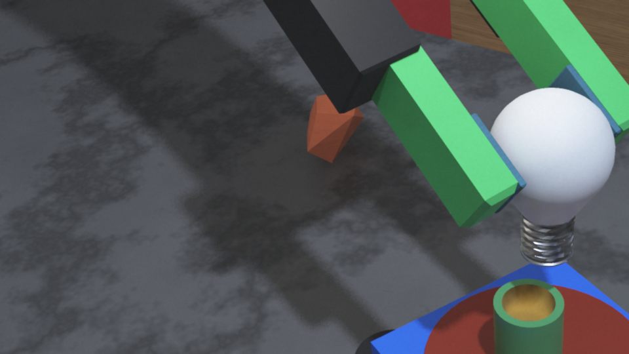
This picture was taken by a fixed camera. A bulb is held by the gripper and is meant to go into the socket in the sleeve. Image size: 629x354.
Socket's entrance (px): (528, 302)
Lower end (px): (546, 251)
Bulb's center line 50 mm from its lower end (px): (551, 118)
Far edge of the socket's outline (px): (528, 284)
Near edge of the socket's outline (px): (528, 321)
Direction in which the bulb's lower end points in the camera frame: [0.10, 0.83, 0.55]
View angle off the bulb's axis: 51.7°
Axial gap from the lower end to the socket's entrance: 17.6 mm
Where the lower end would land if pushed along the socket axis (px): (545, 291)
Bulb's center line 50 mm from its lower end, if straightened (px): (548, 122)
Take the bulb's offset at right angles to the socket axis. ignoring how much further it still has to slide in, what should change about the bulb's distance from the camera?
make it closer
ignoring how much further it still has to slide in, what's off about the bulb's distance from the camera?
it's too far
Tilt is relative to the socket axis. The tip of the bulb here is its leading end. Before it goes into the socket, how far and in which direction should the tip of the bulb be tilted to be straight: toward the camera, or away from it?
3.0° away from the camera
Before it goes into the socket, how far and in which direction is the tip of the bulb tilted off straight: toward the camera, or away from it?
3.0° toward the camera
